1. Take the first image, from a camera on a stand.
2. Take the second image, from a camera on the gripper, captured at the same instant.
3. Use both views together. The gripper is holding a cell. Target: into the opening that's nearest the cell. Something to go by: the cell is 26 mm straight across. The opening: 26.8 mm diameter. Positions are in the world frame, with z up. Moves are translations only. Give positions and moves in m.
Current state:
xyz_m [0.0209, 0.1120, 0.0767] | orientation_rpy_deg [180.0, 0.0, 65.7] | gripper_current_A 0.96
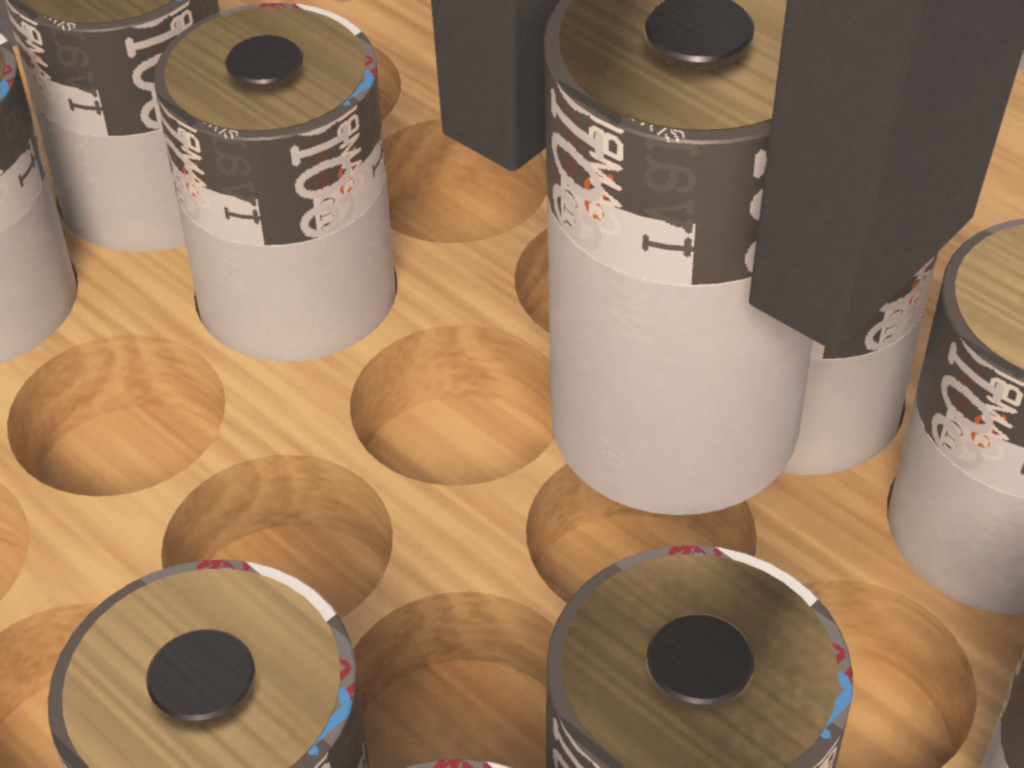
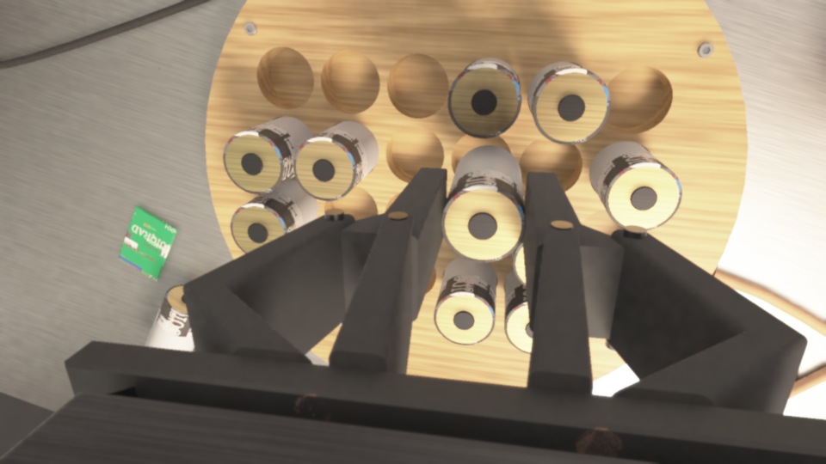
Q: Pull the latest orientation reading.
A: [180.0, 0.0, 65.7]
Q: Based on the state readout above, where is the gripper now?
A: [0.0209, 0.1120, 0.0767]
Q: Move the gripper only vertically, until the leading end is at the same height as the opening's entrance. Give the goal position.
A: [0.0209, 0.1120, 0.0532]
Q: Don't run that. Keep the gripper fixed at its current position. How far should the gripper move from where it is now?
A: [0.0000, 0.0000, 0.0000]
